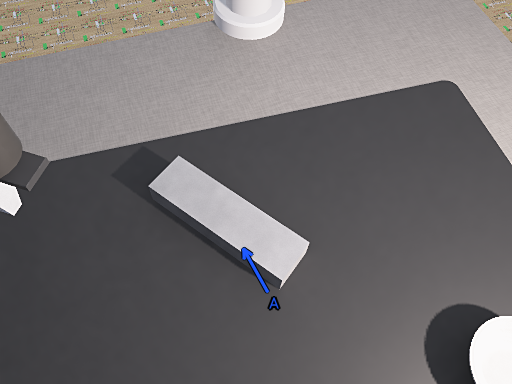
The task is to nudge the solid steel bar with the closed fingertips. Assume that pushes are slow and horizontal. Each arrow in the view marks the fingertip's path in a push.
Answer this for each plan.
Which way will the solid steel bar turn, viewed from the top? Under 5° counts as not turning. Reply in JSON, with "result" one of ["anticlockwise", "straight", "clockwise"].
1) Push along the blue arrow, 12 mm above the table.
{"result": "anticlockwise"}
